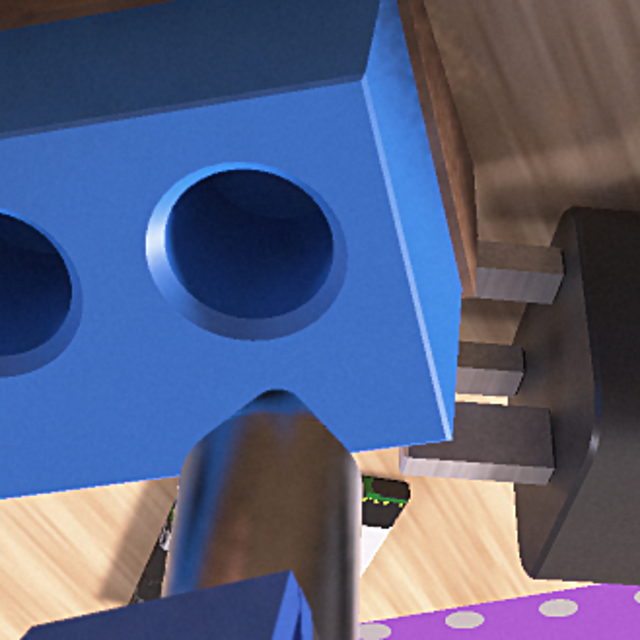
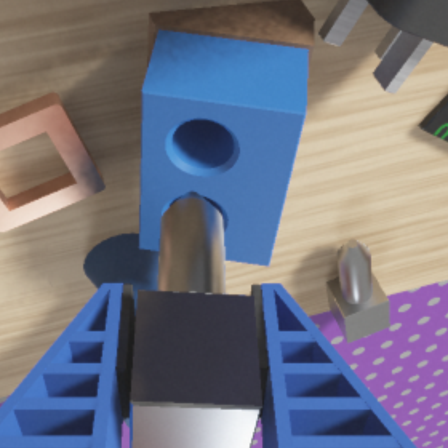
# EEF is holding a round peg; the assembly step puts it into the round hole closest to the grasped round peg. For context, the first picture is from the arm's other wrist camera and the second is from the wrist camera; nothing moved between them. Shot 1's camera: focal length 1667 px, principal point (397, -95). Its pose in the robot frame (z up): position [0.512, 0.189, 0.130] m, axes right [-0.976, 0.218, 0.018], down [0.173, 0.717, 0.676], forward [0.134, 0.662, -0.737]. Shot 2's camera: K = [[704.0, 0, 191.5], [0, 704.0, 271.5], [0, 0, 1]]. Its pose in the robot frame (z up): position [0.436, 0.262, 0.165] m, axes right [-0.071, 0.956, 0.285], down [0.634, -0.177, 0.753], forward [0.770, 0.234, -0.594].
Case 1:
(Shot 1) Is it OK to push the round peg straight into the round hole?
No. Tilt the round peg's rear end 5.4 degrees to the left and 5.0 degrees nearer to the camera, pivoting on its tip. Shift the round peg 5.9 mm to the left and 3.0 mm further from the camera. Then push it straight in.
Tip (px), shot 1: (278, 409)
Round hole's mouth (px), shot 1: (246, 253)
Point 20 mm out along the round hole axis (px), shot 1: (208, 383)
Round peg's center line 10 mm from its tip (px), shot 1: (269, 506)
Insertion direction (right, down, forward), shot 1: [0.07, -0.33, 0.94]
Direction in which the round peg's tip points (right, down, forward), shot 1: [0.00, -0.43, 0.90]
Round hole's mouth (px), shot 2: (202, 148)
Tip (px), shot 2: (191, 198)
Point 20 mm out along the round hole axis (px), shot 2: (192, 204)
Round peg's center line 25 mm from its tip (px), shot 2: (191, 283)
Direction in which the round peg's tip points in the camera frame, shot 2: [0.00, -0.74, 0.67]
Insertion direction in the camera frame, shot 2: [0.12, -0.76, 0.64]
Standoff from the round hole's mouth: 25.0 mm
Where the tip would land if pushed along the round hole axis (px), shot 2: (204, 127)
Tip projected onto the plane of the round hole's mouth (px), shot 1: (315, 242)
